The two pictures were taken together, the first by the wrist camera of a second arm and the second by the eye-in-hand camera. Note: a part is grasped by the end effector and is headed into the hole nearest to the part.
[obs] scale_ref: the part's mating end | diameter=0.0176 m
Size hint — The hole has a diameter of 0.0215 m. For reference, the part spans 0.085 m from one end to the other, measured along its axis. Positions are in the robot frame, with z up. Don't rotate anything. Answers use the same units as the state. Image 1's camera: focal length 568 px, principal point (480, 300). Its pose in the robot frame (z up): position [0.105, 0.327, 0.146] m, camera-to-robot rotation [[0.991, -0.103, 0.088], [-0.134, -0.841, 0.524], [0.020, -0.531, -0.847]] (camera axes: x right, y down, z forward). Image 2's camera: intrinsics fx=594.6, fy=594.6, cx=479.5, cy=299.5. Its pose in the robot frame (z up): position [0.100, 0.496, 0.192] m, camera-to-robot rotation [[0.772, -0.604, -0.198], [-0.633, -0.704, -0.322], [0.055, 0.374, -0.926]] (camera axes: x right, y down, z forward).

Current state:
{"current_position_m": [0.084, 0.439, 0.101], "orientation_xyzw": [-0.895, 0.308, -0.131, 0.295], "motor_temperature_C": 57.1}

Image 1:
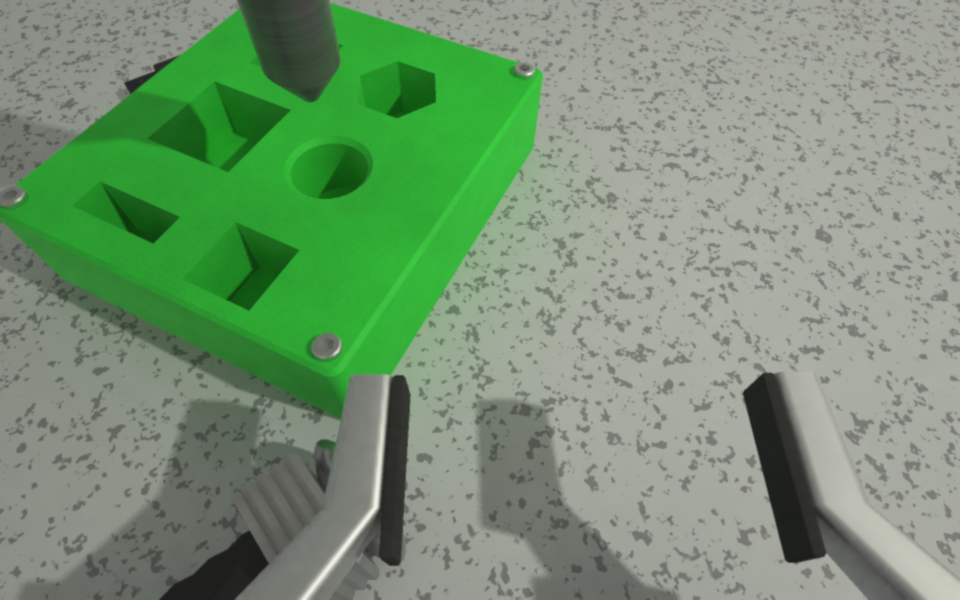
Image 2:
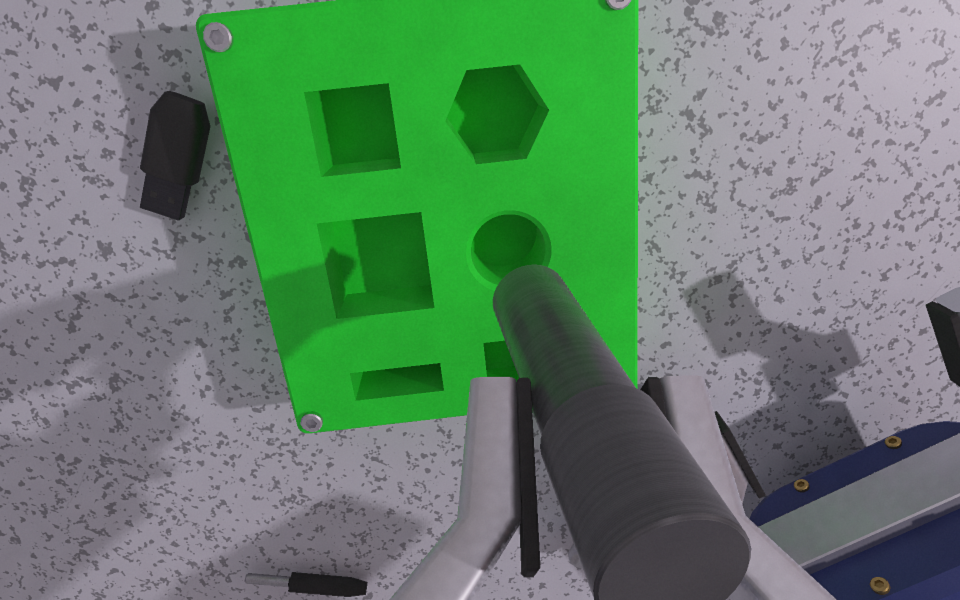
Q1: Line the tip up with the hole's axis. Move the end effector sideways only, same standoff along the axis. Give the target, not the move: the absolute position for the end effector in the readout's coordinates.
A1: [0.084, 0.439, 0.101]
